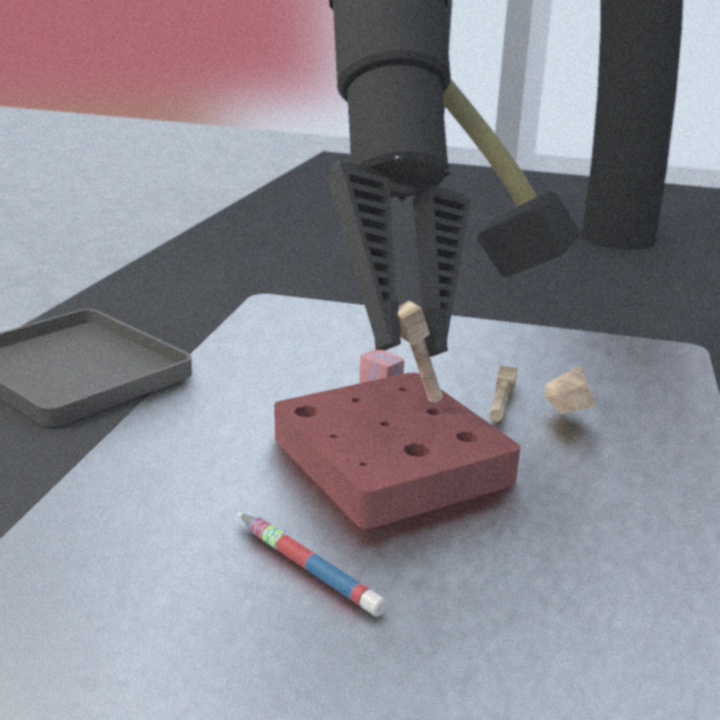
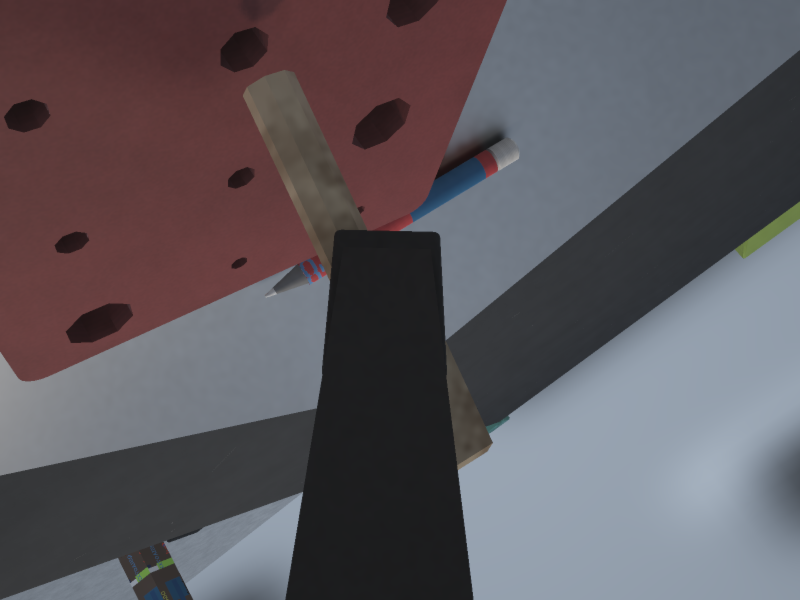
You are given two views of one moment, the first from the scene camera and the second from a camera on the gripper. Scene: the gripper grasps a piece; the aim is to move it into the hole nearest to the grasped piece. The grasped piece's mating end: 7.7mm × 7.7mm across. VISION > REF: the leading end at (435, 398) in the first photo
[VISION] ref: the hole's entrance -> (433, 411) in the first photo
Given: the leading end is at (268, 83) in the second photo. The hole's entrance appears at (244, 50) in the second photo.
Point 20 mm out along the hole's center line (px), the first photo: (435, 380)
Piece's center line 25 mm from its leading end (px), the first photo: (424, 363)
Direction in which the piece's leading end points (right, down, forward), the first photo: [0.30, 0.78, 0.55]
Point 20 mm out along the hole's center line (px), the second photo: (310, 144)
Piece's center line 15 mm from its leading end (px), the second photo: (311, 176)
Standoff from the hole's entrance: 8.4 mm
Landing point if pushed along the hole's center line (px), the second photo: (241, 44)
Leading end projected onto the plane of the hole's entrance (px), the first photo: (434, 411)

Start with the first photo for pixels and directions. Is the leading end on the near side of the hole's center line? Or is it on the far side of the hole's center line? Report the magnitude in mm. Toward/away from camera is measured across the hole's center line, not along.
1.3 mm to the far side

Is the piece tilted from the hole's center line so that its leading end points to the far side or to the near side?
Far side

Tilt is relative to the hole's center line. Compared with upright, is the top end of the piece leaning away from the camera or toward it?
toward

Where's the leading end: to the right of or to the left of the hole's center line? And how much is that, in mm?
0.7 mm right

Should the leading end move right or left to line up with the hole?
Left

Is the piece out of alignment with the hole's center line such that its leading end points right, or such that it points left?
Right
